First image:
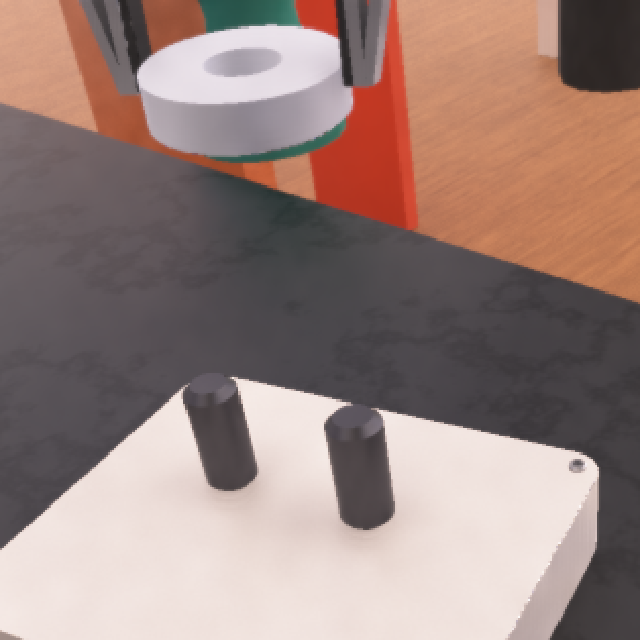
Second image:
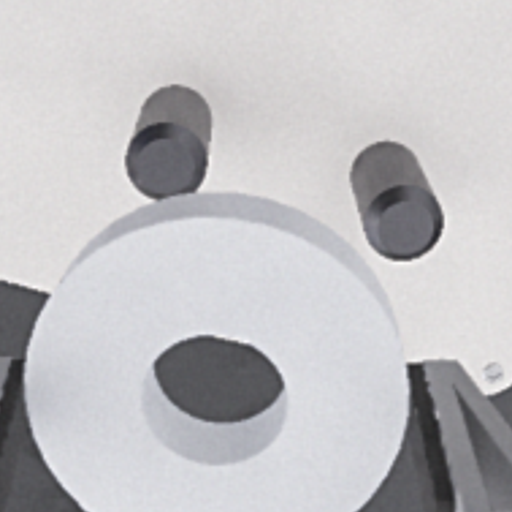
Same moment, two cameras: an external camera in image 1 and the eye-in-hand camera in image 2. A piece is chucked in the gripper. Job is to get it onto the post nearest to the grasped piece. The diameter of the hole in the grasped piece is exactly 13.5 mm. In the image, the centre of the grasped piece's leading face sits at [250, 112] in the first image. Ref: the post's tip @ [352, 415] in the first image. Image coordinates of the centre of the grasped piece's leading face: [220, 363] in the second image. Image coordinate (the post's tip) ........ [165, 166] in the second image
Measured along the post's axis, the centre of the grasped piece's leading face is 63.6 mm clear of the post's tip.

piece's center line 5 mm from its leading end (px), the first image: [246, 83]
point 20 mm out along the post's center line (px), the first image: [339, 333]
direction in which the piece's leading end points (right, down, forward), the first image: [0.07, 0.74, 0.67]
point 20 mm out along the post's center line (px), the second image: [155, 211]
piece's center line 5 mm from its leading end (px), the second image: [217, 385]
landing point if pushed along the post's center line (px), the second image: [228, 167]
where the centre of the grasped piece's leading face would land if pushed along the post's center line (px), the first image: [309, 413]
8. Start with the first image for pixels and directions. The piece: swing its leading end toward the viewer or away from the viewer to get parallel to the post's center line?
toward
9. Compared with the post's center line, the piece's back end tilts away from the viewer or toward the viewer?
toward
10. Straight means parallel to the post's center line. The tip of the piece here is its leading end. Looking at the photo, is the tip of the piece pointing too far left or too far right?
It's pointing too far left.
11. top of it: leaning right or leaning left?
right
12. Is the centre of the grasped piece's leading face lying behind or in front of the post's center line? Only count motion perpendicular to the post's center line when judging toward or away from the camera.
behind
